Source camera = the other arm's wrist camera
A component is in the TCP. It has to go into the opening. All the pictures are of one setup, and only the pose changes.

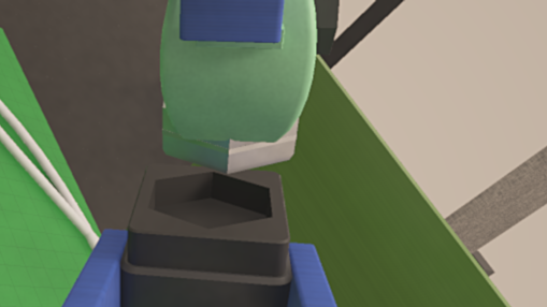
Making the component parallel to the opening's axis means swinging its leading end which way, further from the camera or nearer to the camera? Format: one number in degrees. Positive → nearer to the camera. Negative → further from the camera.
6.0
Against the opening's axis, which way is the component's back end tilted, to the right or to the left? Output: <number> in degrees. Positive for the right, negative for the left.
-0.9
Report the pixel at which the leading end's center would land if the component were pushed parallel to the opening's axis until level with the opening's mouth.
[222, 198]

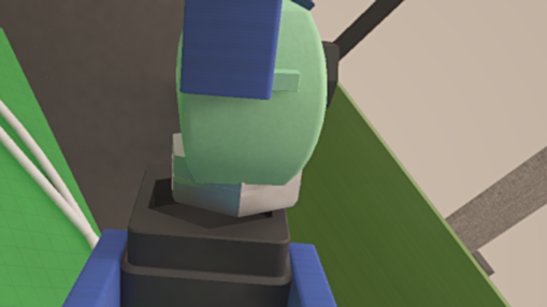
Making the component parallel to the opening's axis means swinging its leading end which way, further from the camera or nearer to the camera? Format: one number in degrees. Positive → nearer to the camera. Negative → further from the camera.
-3.4
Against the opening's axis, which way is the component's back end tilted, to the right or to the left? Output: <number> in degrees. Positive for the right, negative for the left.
0.1
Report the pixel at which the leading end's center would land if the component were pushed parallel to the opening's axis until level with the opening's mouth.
[230, 198]

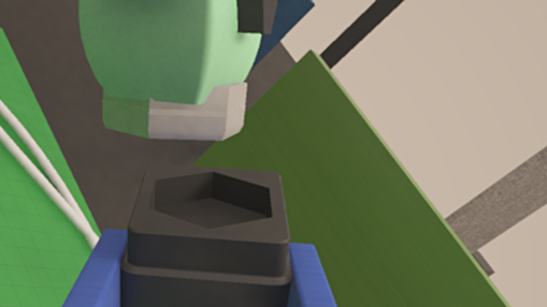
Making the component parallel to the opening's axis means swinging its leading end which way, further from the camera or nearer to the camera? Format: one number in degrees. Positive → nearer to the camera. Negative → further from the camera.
-11.0
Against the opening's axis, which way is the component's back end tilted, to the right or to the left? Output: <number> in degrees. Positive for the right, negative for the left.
0.6
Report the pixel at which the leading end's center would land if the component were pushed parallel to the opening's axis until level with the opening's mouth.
[170, 194]

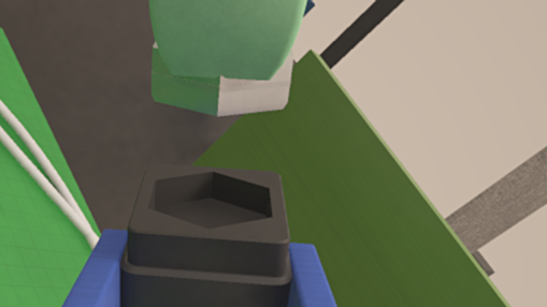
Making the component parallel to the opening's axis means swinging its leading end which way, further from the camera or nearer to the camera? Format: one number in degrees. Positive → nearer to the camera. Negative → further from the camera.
0.0
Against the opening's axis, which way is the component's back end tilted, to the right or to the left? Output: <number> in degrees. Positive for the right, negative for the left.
0.0
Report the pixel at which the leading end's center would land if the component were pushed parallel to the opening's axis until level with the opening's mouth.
[211, 197]

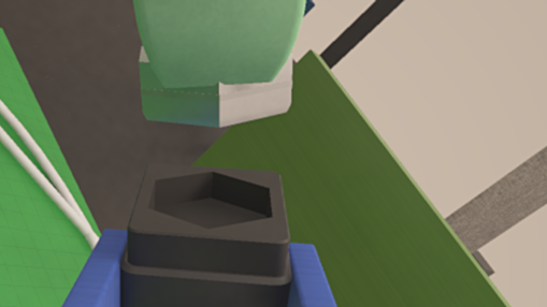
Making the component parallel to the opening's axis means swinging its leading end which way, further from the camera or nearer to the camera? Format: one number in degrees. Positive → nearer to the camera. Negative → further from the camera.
-2.0
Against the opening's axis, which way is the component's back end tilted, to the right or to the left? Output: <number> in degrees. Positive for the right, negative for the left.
-5.4
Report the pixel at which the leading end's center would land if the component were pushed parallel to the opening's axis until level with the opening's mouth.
[205, 219]

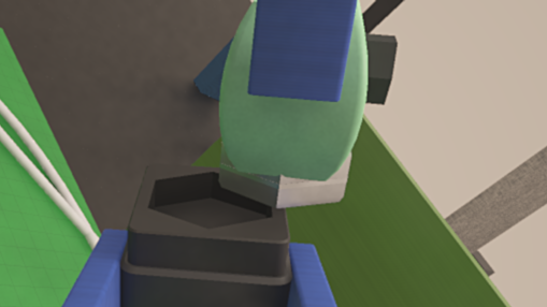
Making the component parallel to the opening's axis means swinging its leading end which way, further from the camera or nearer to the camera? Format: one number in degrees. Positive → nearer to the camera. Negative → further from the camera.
0.4
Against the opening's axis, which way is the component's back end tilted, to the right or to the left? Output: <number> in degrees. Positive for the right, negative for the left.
0.0
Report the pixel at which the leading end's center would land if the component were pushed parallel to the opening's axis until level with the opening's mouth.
[279, 196]
